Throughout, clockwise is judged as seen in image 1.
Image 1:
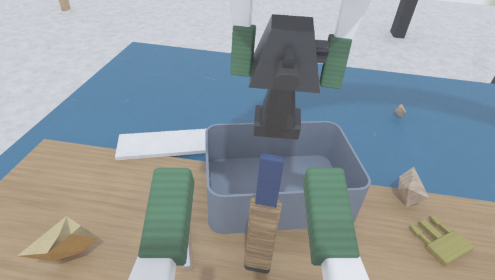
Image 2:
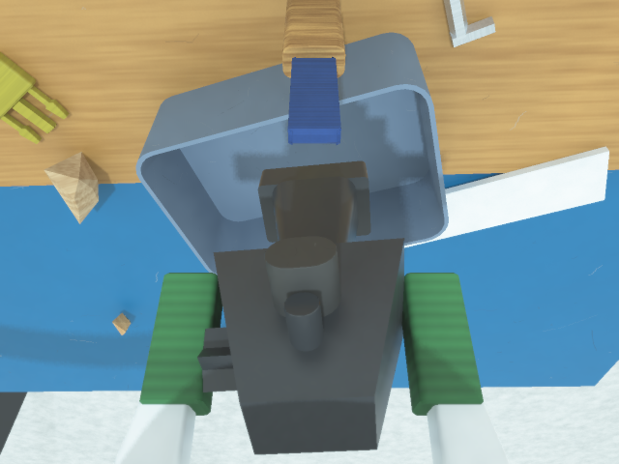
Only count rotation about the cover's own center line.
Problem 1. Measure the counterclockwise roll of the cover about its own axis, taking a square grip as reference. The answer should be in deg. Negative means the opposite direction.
+6
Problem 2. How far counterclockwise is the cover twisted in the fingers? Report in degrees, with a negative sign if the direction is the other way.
+6
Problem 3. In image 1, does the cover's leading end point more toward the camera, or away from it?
Away
